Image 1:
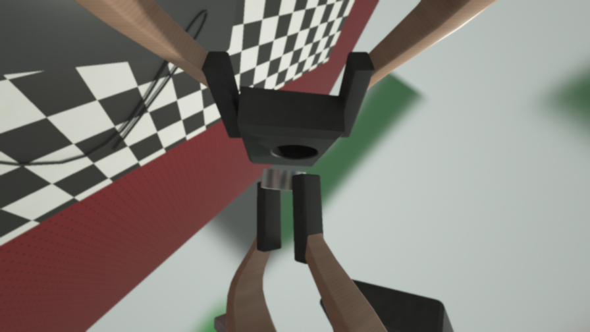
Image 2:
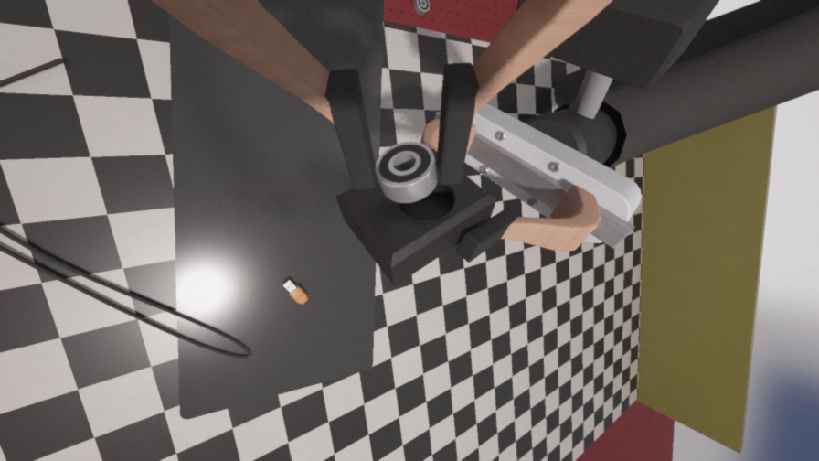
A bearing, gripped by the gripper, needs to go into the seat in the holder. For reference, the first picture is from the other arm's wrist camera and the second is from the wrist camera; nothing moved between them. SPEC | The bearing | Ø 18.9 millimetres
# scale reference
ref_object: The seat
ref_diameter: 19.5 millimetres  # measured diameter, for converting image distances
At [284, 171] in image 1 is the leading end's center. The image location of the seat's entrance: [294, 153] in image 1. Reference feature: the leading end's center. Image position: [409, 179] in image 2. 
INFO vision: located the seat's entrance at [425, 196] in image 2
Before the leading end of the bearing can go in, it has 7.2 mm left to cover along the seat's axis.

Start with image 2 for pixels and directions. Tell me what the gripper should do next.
Tilt the bearing's back end 10 degrees right and 4 degrees away from the camera, pivoting on its leading end. Shift the bearing 5 mm right and 1 mm towards the camera. Then push it straight in.
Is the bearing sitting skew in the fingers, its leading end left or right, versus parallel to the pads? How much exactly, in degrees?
right, 10 degrees
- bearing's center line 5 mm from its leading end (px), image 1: [283, 182]
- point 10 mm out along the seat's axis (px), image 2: [426, 174]
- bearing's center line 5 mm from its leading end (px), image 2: [406, 169]
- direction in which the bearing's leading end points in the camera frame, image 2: [0.20, 0.52, 0.83]
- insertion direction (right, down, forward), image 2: [0.02, 0.59, 0.81]
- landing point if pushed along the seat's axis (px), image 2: [409, 195]
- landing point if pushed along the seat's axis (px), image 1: [284, 155]
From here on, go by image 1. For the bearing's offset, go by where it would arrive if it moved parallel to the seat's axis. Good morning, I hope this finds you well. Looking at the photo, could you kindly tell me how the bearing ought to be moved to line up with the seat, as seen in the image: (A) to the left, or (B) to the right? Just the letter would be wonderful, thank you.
B
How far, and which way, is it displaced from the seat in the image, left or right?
4 mm left
